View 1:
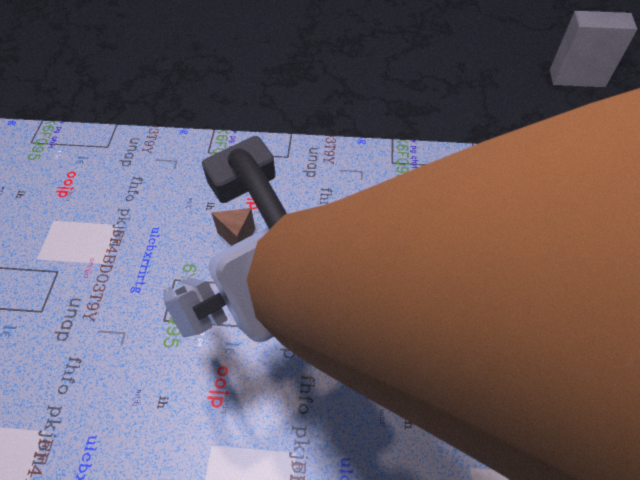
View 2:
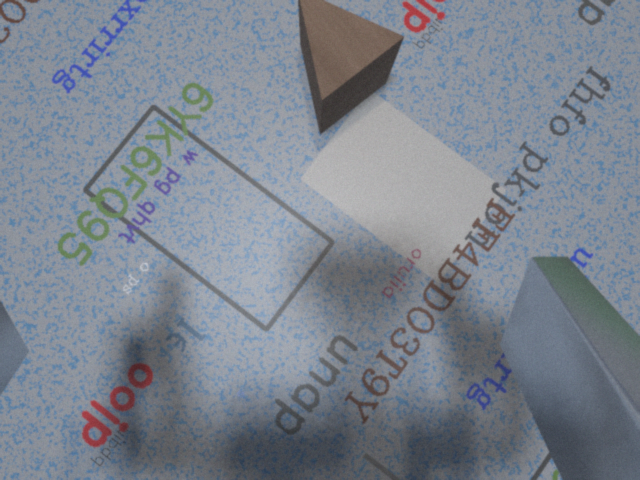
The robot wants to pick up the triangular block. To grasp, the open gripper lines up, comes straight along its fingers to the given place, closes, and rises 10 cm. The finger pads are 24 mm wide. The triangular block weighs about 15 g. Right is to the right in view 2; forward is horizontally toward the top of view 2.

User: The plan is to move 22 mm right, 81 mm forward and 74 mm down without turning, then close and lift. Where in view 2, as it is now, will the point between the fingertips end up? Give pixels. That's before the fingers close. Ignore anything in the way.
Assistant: [345, 73]

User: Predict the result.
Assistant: It's held firmly, and lifts cleanly.

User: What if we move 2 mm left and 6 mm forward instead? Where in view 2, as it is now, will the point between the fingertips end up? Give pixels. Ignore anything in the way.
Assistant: [254, 279]

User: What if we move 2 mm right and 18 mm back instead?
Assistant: [272, 404]

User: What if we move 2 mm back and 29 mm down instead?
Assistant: [273, 309]

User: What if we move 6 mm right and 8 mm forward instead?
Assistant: [292, 265]
